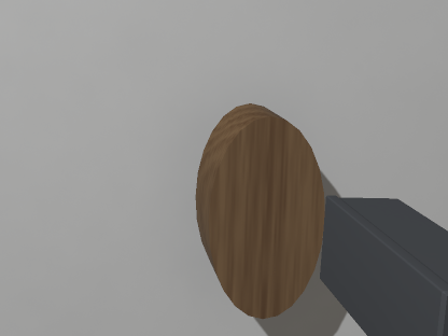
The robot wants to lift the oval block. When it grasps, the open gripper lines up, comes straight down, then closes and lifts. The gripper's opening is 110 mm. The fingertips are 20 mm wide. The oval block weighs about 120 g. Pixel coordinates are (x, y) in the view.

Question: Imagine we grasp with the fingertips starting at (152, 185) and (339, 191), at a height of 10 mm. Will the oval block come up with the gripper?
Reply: Yes
